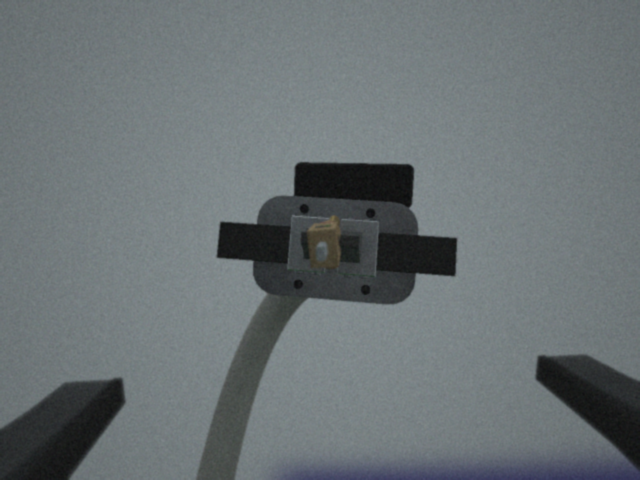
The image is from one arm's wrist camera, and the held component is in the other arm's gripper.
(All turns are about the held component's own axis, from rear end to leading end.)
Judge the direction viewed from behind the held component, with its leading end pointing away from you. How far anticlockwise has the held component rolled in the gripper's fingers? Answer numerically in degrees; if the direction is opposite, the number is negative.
-9
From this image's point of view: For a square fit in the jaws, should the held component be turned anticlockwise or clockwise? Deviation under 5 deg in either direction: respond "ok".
Clockwise
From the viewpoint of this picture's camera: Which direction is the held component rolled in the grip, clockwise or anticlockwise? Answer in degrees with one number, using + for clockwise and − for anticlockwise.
-9
